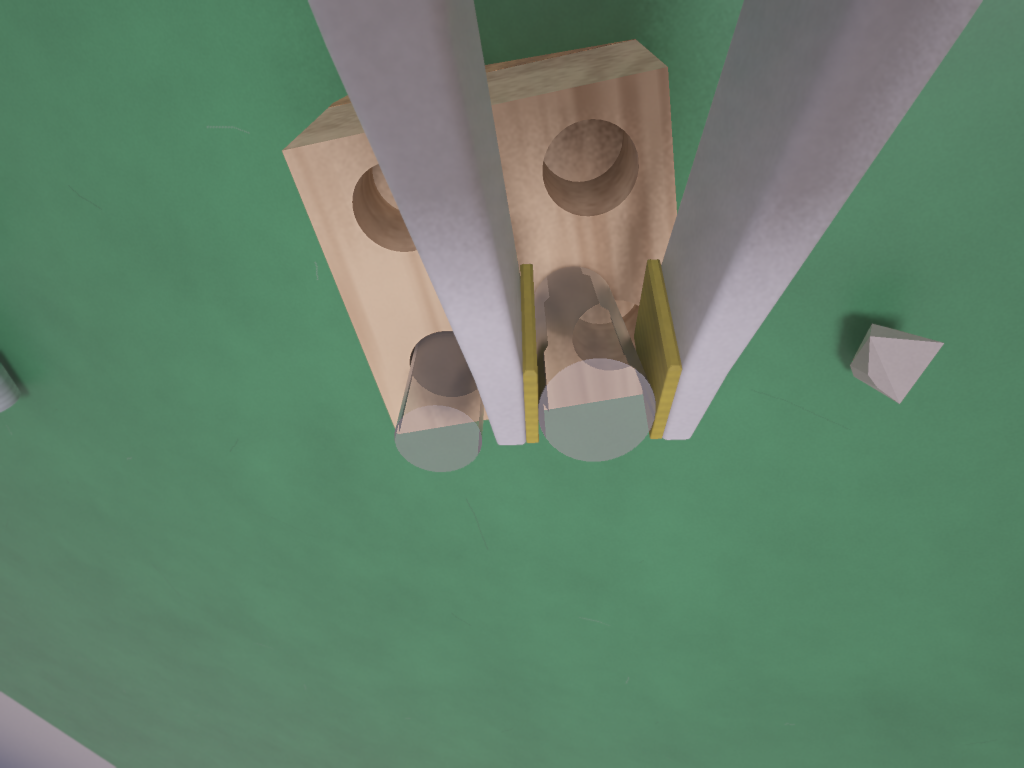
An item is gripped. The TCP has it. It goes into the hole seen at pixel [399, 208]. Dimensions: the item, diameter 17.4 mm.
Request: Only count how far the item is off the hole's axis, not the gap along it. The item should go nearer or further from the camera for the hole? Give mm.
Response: Nearer, 17 mm.
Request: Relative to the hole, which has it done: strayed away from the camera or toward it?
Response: away
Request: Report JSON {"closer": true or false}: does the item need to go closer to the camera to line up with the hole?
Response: {"closer": true}
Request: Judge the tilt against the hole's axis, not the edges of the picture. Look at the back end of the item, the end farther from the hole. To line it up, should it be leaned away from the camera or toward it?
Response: Away
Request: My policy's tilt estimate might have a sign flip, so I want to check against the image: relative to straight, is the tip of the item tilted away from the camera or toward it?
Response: The tip is tilted away from the camera.
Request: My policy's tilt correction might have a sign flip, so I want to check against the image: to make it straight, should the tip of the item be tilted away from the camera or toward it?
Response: The tip should be tilted toward the camera.
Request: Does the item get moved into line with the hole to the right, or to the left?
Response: left
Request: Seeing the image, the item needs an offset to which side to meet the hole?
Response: The left
